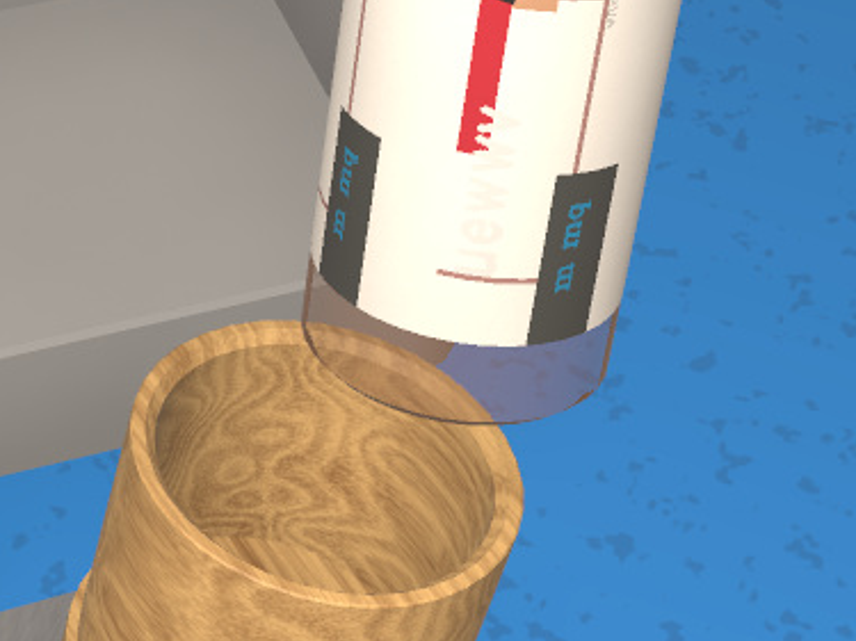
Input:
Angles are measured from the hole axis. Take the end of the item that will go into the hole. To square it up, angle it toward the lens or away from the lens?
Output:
Away from the lens
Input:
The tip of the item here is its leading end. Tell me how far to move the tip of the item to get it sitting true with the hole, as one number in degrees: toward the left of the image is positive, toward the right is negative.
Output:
8°
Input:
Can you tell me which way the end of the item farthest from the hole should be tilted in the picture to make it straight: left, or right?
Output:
Right
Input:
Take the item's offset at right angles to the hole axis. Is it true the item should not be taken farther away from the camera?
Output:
Yes
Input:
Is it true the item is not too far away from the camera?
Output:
No
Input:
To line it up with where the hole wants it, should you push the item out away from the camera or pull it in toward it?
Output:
Pull in
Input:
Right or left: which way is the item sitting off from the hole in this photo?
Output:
right
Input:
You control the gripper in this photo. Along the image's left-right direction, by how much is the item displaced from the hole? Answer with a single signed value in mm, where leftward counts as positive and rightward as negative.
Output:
-14.1 mm
